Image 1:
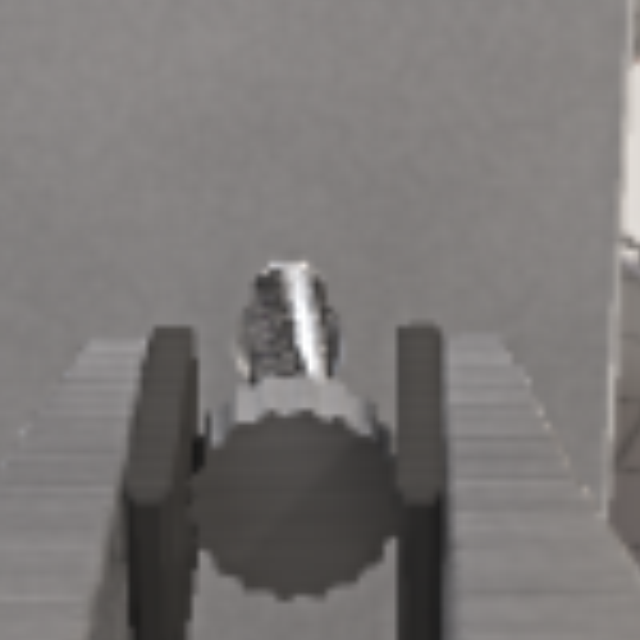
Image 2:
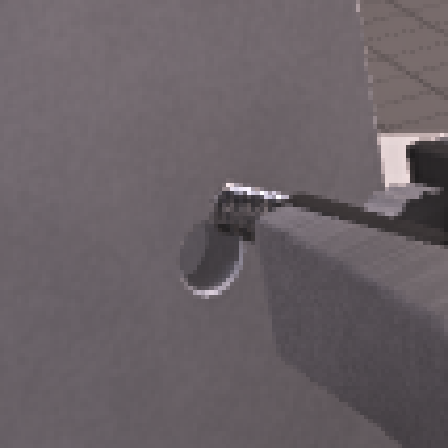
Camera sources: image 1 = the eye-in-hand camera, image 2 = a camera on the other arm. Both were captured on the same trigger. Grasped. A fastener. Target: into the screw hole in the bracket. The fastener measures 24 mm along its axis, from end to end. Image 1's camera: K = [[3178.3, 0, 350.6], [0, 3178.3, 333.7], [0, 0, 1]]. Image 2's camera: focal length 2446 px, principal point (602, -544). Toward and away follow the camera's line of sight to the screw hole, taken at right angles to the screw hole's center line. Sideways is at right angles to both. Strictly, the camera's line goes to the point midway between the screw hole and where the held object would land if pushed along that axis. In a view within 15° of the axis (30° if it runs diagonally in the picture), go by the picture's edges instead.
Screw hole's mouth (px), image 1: (288, 344)
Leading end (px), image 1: (288, 294)
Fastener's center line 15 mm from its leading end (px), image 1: (292, 421)
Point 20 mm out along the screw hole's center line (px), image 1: (274, 517)
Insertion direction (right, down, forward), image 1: [0.02, -0.40, 0.91]
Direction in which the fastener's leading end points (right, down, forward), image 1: [-0.03, -0.41, 0.91]
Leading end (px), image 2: (229, 208)
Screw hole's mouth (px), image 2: (211, 256)
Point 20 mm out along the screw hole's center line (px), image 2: (363, 305)
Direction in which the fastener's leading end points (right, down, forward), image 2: [-0.70, 0.07, 0.71]
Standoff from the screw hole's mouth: 4 mm
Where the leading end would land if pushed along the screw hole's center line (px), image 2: (204, 201)
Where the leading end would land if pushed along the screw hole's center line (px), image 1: (290, 267)

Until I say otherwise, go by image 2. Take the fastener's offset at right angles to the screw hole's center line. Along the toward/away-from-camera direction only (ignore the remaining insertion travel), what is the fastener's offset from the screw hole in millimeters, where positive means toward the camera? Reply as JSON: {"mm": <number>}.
{"mm": 2}

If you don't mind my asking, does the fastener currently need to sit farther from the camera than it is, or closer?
farther

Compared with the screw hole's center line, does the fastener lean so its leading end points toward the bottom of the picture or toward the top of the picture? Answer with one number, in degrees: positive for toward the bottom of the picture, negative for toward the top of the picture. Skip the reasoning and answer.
1

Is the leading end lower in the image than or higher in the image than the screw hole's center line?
Higher

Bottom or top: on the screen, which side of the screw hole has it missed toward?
top

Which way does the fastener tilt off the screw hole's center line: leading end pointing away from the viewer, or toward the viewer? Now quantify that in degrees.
Hard to tell from this view: somewhere between 6 deg toward and 22 deg away. I'd look again from closer, or from another side.
